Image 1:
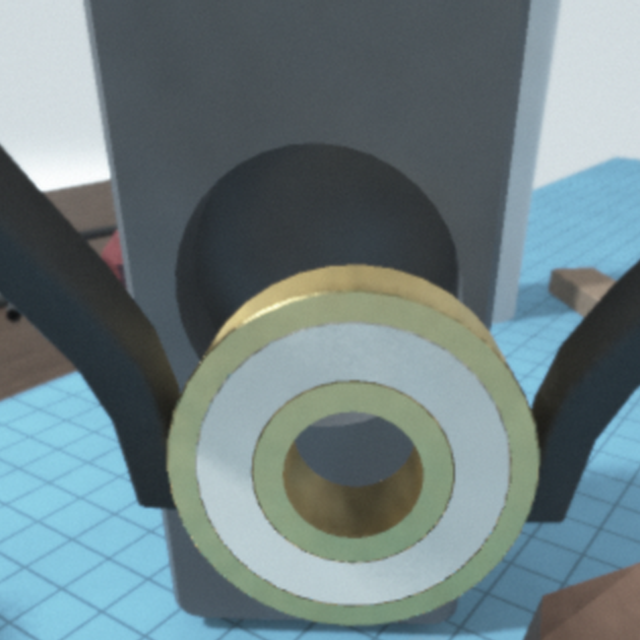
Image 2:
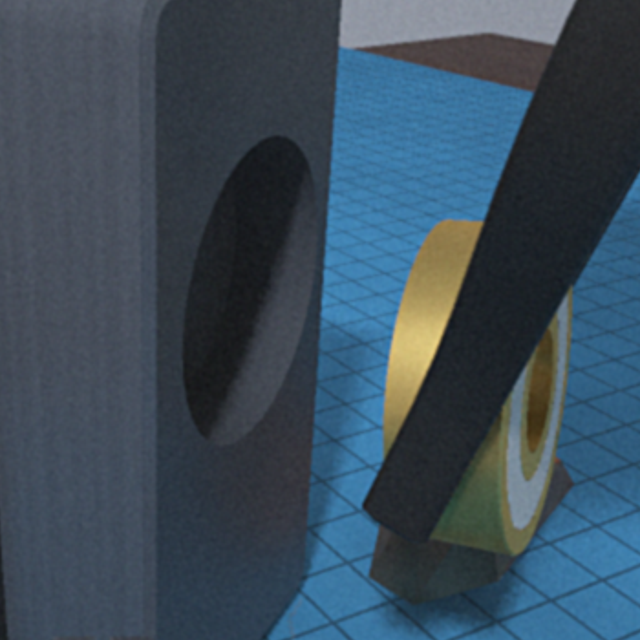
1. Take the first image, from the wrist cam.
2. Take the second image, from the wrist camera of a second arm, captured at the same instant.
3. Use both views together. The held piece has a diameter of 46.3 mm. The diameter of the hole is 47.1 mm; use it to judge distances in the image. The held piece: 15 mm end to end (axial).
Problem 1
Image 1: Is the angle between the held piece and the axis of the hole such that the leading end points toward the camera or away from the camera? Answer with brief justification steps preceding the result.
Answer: Leading end at [354, 431]
10 mm back along its center line: [353, 461]
If it were straight, that would be at [352, 467]
The difference has a component of 6.4 px toward the camera
At about 6.57 px/mm, that's 6.4 / 6.57 = 1.0 mm
Its rear end leans asin(1.0 / 10) = 6° that way, so its leading end points away from the camera
=> away
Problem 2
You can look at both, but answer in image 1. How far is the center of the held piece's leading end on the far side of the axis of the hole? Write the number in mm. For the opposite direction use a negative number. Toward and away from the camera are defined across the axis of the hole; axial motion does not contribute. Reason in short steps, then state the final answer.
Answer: Image 1: leading end at [354, 431], hole at [318, 299]
Image 2: leading end at [433, 376], hole at [257, 293]
Let g be the gap along the axis, d the offset away from image 1's camera, and s the offset to the right in image 1
s ≈ 8.0 mm
In image 1 it looks 16.6 mm out along the axis: 0.32 g + 0.94 d - 0.09 s = 16.6
In image 2 it looks 27.7 mm out along the axis: 0.93 g + 0.12 d + 0.36 s = 27.7
Solving: g = 25.4 mm, d = 9.8 mm
=> +9.8
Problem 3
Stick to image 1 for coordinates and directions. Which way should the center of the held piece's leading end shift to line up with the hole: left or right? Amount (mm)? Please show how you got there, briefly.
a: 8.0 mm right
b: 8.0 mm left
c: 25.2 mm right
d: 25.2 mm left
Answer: Leading end at [354, 431], hole at [318, 299]
Gap along the axis ≈ 25.6 mm
Pushed straight in, it lands at [358, 361]
Its miss has a component of 47.5 px right
Scale that way ≈ 5.95 px/mm
Offset = 47.5 / 5.95 = 8.0 mm
=> b
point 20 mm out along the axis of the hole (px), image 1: [308, 345]
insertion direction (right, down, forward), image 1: [0.02, -0.54, 0.84]
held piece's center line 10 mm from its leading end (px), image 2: [504, 386]
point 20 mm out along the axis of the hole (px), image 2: [387, 319]
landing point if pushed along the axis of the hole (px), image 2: [272, 340]
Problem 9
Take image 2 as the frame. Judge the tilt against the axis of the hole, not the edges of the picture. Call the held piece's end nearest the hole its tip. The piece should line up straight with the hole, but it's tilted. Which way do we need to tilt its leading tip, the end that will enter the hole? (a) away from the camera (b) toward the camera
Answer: b
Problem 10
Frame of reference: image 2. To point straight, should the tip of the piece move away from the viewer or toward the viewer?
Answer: toward
